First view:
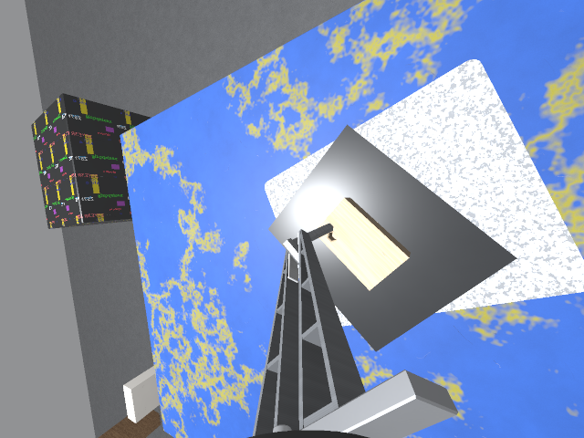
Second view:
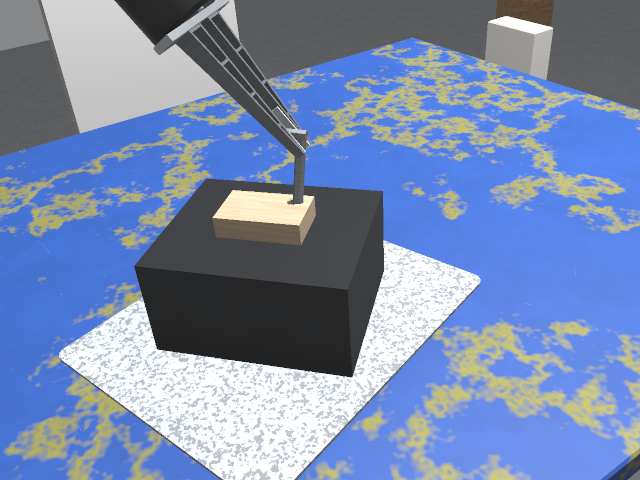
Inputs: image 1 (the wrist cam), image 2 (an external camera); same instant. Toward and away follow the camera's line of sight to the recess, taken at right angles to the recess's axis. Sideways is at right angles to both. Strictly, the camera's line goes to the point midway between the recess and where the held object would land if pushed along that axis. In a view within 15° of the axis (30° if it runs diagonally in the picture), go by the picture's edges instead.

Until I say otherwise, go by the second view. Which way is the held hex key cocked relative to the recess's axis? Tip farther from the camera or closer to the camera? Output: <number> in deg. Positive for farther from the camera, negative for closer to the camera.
-12.7
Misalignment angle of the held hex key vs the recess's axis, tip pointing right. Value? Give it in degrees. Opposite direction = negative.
-7.8
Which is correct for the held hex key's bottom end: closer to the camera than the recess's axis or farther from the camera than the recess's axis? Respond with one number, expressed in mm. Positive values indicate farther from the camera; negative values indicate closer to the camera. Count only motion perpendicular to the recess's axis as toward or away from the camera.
-7.7
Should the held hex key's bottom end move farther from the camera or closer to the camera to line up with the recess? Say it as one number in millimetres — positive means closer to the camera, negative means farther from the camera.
-7.7
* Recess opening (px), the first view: (332,236)
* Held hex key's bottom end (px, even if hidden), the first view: (330,227)
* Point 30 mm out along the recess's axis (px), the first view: (319,242)
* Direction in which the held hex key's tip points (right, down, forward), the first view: [0.66, -0.23, 0.71]
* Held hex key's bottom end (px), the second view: (298,202)
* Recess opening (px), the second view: (292,201)
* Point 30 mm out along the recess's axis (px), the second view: (288,168)
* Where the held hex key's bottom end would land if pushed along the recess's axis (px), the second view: (298,205)
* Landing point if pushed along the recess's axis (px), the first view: (331,226)
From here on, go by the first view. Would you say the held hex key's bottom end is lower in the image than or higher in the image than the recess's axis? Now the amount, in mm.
8.6 mm higher
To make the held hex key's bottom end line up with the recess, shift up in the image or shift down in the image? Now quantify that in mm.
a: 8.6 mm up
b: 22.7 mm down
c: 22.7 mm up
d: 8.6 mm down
d
